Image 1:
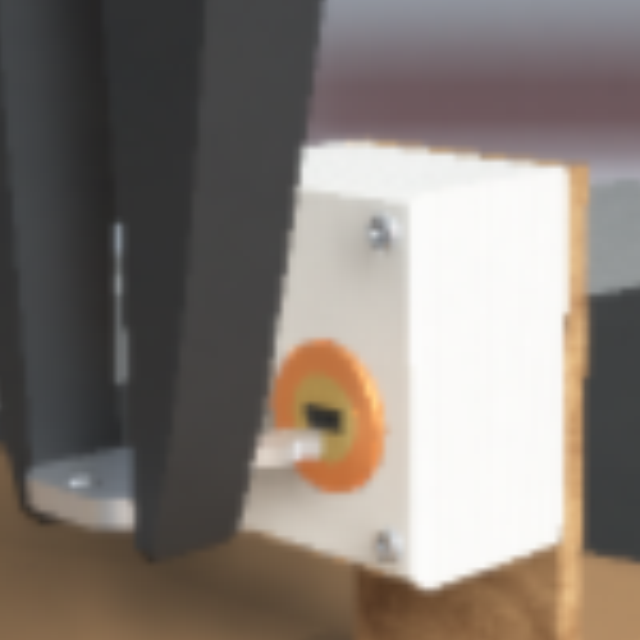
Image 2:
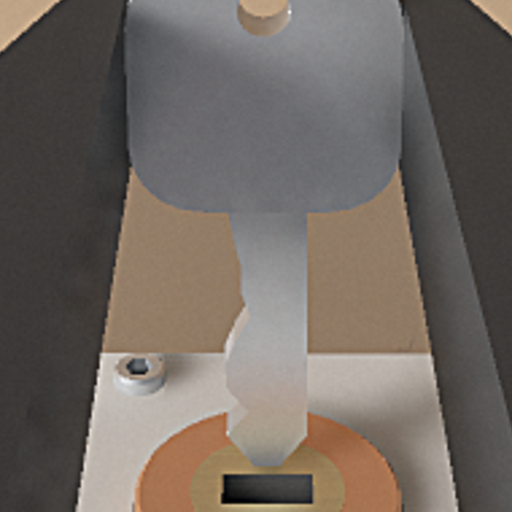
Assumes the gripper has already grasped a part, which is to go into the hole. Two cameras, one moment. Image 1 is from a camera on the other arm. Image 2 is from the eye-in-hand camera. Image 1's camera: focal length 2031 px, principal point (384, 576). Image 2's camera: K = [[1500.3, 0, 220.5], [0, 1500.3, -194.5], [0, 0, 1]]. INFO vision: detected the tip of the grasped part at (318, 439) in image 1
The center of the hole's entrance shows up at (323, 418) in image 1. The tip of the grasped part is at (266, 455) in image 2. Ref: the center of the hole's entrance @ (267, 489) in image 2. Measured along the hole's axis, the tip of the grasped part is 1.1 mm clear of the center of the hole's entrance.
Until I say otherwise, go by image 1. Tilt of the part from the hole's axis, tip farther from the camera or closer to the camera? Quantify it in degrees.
0°

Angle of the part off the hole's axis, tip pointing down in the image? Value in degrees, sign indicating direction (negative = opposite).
1

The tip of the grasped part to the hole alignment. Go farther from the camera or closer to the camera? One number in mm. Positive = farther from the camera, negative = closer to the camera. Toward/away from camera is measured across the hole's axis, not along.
-1

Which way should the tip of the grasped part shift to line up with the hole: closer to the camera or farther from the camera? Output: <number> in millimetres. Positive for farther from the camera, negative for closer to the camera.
-1

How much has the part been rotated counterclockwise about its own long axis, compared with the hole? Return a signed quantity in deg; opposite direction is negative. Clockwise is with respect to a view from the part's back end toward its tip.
0

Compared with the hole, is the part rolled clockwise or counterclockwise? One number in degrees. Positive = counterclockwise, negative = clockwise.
0

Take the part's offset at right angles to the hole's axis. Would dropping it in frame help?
No

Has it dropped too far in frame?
Yes

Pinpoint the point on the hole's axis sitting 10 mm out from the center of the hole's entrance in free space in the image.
(270, 432)

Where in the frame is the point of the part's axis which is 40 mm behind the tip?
(88, 495)

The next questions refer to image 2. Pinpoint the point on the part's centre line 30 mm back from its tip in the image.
(264, 127)

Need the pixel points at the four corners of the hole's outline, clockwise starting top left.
(222, 474), (312, 474), (314, 504), (221, 504)

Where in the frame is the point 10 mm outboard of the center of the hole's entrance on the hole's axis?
(266, 381)

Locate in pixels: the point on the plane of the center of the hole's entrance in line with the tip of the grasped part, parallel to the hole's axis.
(266, 466)

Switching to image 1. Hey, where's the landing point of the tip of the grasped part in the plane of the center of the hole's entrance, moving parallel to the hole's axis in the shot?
(324, 437)

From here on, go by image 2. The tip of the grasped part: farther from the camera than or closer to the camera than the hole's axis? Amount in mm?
Farther, 3 mm
